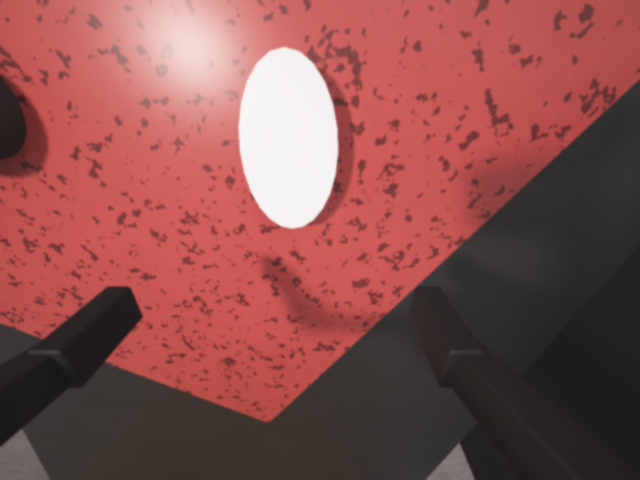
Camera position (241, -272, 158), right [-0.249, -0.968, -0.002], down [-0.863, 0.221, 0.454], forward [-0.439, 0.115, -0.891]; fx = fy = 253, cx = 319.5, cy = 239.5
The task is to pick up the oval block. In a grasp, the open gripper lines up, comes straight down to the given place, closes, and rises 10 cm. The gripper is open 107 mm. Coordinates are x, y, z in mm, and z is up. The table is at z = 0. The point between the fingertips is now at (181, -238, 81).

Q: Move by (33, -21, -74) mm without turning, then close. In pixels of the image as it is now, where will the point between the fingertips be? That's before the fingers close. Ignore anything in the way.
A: (310, 167)

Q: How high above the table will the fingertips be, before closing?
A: 6 mm

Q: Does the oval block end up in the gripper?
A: Yes.

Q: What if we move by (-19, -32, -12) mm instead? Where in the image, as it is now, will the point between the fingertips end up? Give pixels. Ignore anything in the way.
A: (359, 301)

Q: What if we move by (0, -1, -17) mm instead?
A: (283, 275)

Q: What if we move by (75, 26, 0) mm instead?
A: (94, 112)

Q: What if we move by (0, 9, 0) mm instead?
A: (253, 306)

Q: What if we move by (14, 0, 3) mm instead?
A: (260, 278)

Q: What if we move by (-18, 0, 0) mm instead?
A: (288, 333)

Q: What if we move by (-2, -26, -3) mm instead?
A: (340, 287)

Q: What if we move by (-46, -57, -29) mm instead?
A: (409, 310)
